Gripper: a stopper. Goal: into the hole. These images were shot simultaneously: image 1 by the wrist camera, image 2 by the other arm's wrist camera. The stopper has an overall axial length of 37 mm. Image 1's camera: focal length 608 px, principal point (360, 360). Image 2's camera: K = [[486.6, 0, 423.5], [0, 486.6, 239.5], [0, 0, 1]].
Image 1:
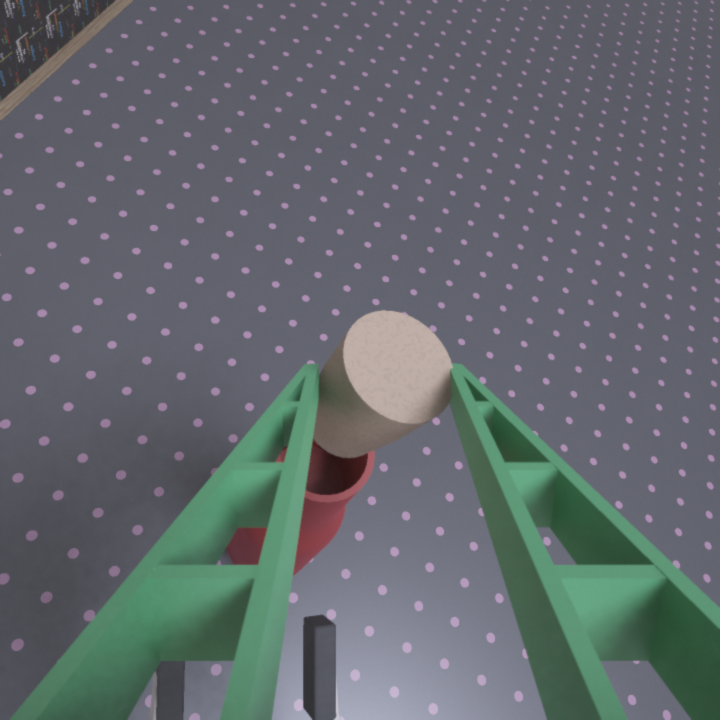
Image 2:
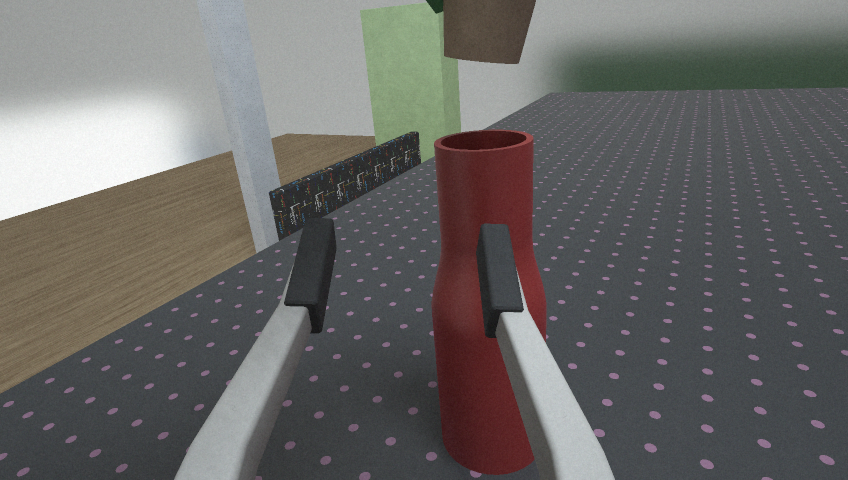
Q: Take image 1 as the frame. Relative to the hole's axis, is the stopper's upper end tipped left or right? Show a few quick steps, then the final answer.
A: Lower end at (343, 417)
30 mm back along its center line: (388, 376)
If it were straight, that would be at (370, 374)
The difference has a component of 18.1 px right
At about 3.68 px/mm, that's 18.1 / 3.68 = 4.9 mm
Its upper end leans asin(4.9 / 30) = 9° that way, so its lower end points left
So: right
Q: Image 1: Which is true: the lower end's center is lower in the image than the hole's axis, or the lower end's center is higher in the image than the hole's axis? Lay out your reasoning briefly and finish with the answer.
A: Lower end at (343, 417), hole at (324, 450)
Gap along the axis ≈ 27.1 mm
Pushed straight in, it lands at (325, 447)
Its miss has a component of 3.5 px toward the top of the picture
Scale that way ≈ 2.79 px/mm
Offset = 3.5 / 2.79 = 1.3 mm
So: higher
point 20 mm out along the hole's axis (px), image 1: (337, 429)
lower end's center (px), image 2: (481, 59)
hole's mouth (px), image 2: (483, 139)
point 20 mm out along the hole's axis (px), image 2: (481, 81)
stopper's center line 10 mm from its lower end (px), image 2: (485, 27)
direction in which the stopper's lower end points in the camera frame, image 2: [-0.08, 0.91, 0.41]
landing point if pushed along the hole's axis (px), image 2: (483, 138)
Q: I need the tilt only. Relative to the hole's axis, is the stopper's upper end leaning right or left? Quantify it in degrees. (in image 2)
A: 9° right
